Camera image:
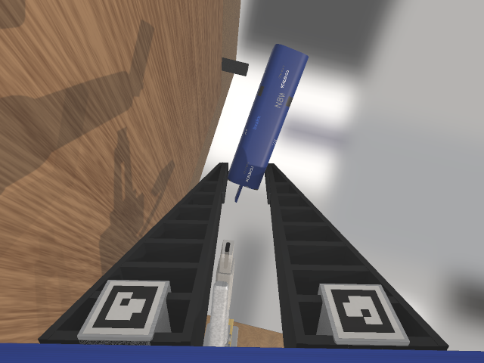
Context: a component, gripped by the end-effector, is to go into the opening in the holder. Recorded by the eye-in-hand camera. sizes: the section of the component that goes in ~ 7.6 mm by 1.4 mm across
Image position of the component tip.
(235, 200)
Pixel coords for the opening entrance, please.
(227, 246)
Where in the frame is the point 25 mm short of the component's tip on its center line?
(250, 160)
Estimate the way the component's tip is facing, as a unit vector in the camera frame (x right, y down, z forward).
[-0.34, 0.92, 0.18]
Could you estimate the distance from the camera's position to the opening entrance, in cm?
16.5 cm
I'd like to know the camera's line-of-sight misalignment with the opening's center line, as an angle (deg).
52
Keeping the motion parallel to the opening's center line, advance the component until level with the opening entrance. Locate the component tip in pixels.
(233, 229)
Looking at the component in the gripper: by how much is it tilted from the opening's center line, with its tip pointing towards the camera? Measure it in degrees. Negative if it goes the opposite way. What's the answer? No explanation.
12
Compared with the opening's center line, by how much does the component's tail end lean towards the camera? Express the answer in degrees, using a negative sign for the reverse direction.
-12
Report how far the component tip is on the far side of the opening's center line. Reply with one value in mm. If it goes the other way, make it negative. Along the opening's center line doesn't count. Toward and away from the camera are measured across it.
17.1
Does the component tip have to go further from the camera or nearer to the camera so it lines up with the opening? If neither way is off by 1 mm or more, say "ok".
nearer
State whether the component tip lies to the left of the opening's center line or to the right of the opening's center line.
right
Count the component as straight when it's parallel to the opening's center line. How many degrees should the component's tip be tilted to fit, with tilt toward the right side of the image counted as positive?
14°
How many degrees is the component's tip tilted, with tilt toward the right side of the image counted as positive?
-14°
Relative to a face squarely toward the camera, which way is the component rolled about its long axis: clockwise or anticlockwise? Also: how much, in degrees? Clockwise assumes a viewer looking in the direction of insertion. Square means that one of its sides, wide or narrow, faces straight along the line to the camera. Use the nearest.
6 deg anticlockwise
